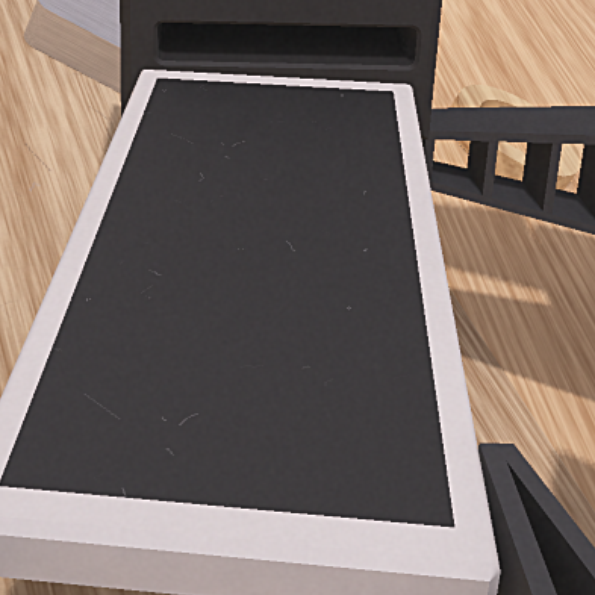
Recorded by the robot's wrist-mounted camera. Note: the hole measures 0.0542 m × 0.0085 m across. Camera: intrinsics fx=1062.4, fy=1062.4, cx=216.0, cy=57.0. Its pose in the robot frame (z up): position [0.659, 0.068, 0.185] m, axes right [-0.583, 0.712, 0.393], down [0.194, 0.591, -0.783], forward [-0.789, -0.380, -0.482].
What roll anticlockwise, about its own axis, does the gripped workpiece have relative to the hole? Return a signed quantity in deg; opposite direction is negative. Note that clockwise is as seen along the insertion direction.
0

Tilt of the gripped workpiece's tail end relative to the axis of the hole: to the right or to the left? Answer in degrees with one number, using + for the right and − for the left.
-6

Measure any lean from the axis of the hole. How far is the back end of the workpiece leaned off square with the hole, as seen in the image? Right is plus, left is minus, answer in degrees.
-6°

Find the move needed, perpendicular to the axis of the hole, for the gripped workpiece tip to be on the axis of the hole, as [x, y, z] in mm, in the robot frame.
[-1.3, -0.1, 6.2]

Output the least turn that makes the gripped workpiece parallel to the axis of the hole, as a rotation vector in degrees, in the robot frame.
[1, -4, 4]

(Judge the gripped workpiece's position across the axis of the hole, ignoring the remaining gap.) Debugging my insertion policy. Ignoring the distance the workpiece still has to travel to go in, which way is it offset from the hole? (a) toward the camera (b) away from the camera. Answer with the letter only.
b

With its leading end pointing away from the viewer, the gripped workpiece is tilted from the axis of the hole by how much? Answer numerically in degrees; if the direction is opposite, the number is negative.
-1

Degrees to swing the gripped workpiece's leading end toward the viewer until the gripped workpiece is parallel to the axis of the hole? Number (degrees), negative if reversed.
-1

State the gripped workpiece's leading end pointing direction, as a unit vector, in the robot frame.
[-0.86, -0.50, -0.12]

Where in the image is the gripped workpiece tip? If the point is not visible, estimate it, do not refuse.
[274, 92]

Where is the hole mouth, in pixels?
[287, 45]

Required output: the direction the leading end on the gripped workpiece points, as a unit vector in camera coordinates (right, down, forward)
[0.10, -0.37, 0.93]

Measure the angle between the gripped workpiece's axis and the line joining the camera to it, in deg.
24°

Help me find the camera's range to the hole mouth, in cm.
22.2 cm

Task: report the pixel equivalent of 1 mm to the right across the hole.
4.8

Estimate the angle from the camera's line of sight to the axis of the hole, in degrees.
20°

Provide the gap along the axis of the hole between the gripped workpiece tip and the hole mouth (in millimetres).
12.8 mm

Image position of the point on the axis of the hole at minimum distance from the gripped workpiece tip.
[291, 66]

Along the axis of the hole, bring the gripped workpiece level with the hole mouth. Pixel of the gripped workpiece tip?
[271, 70]

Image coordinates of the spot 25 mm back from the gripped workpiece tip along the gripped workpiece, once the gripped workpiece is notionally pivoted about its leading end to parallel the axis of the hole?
[282, 145]
